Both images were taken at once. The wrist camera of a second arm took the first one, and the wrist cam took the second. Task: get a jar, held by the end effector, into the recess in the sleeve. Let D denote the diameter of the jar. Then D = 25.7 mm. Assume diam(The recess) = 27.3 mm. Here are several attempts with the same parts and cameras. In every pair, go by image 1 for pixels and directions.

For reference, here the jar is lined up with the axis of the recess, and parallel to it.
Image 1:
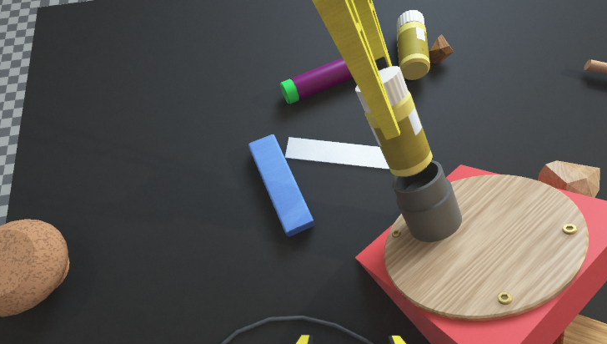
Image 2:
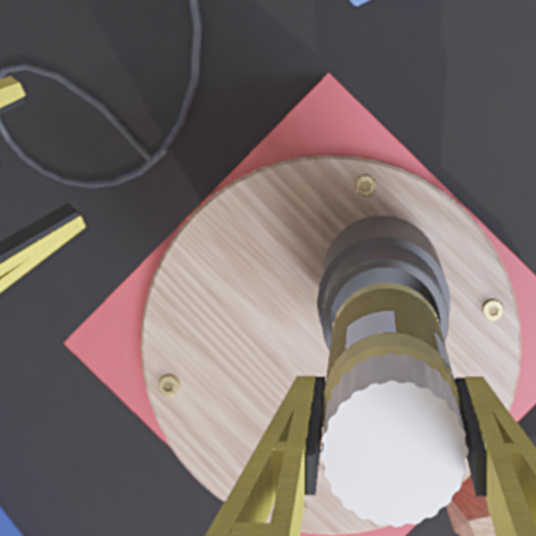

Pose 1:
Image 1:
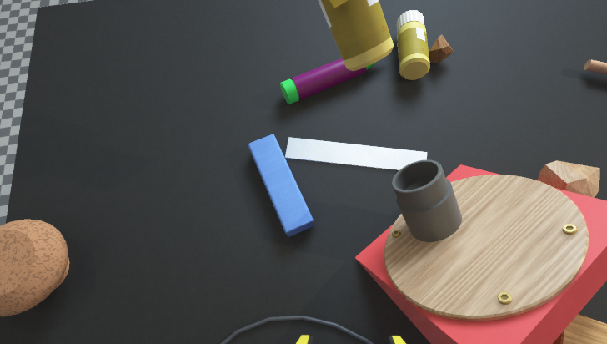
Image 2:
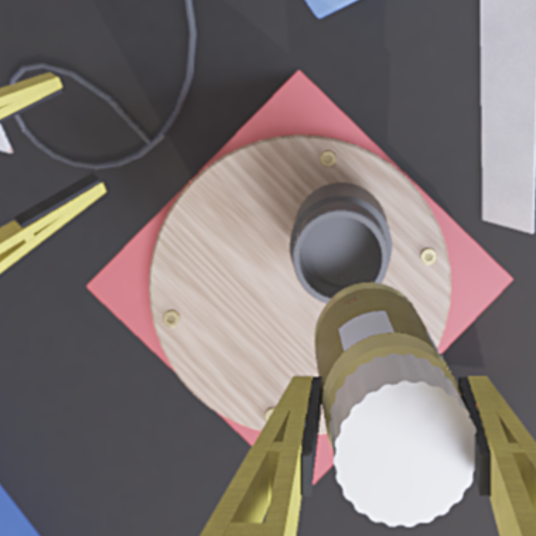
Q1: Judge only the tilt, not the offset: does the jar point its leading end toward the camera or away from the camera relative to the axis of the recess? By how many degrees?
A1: 5° toward

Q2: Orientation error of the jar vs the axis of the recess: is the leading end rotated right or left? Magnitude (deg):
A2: 1° left
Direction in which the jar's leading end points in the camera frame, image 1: [0.42, 0.78, 0.47]
